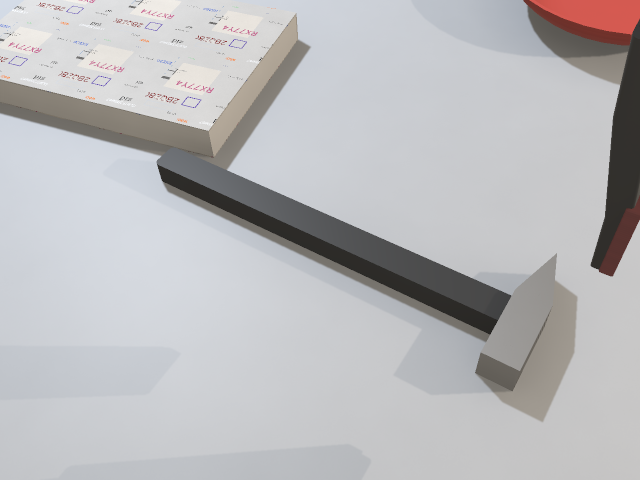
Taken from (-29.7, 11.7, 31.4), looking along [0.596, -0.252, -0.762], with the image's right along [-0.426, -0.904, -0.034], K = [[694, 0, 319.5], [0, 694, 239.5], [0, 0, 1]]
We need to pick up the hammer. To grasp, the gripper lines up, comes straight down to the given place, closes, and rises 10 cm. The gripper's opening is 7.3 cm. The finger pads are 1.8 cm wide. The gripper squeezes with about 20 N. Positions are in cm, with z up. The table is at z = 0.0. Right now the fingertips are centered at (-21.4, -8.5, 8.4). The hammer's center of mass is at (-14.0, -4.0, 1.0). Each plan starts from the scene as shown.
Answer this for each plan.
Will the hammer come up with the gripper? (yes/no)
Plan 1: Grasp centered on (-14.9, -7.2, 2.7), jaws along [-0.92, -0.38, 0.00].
no
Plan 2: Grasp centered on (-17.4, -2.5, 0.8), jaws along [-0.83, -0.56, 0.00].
yes
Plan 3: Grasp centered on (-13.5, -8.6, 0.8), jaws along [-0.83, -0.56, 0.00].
yes
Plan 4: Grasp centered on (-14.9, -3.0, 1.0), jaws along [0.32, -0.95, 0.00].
no
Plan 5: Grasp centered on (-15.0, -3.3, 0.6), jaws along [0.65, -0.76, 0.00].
yes
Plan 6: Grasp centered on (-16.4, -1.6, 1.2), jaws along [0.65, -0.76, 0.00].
no
